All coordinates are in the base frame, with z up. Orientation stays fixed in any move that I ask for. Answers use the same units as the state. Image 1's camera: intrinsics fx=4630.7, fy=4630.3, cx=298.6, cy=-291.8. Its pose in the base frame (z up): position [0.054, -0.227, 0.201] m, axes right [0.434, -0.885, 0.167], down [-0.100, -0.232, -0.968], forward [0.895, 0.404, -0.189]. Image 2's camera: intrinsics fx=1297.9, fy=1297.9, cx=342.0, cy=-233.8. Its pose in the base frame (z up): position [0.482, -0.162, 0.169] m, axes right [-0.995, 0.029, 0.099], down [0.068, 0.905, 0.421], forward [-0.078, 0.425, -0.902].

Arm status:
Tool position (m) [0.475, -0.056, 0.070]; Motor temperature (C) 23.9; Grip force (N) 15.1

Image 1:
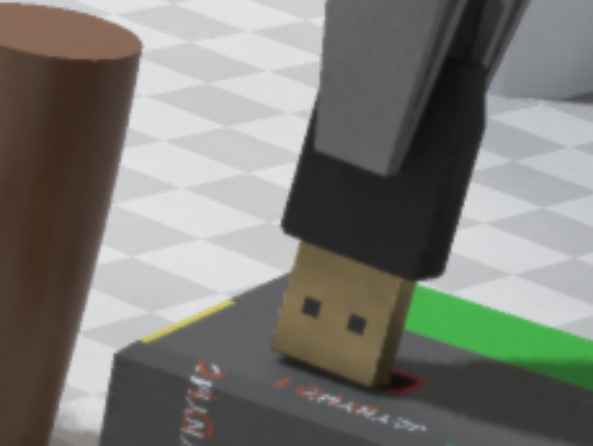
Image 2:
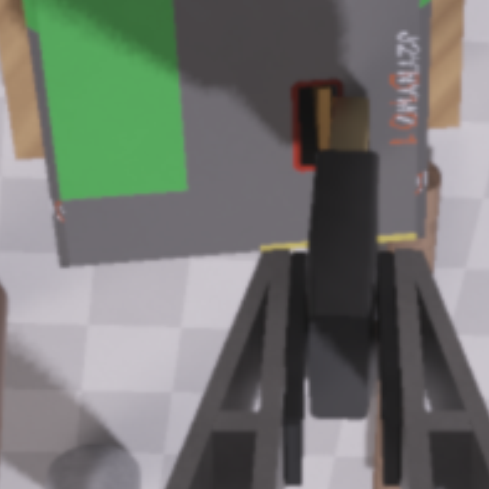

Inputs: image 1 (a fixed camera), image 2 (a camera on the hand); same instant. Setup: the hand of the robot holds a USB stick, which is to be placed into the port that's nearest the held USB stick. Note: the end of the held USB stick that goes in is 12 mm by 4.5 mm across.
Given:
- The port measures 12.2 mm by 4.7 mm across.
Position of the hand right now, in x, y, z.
[0.475, -0.056, 0.070]
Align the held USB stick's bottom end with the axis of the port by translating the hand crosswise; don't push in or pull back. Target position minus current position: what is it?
[0.004, -0.002, 0.000]
